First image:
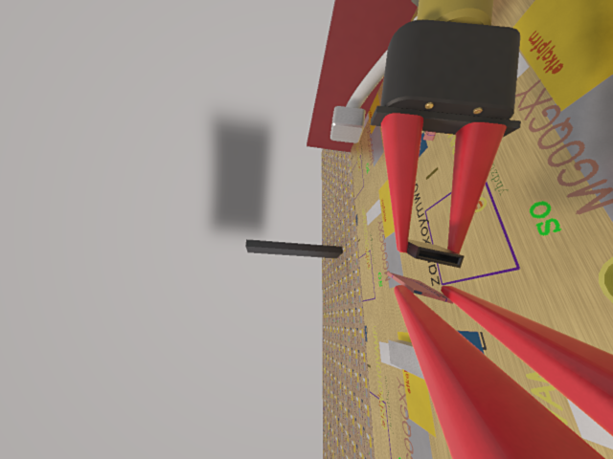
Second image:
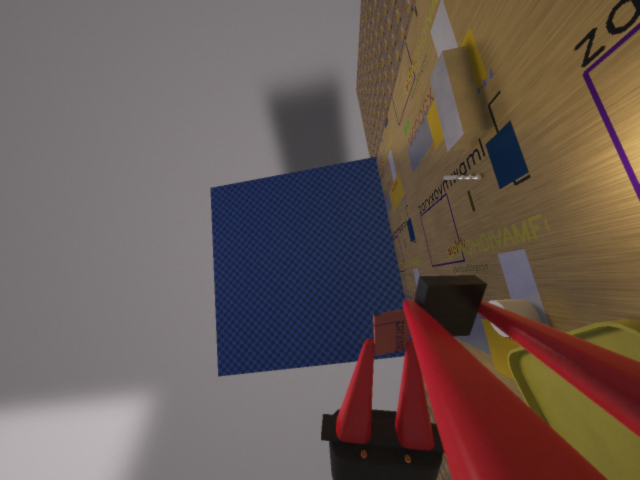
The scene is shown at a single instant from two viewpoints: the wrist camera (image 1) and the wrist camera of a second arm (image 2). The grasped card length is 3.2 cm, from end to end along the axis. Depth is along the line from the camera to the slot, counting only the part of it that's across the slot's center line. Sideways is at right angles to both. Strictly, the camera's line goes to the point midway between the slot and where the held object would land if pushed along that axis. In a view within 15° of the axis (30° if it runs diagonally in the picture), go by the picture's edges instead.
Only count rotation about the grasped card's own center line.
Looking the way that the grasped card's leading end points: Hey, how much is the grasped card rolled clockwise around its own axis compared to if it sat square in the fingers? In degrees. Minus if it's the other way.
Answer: 15.9
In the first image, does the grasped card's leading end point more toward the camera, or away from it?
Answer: away
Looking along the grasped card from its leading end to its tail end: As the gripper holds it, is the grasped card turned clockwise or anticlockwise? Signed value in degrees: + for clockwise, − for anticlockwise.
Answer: -15.9
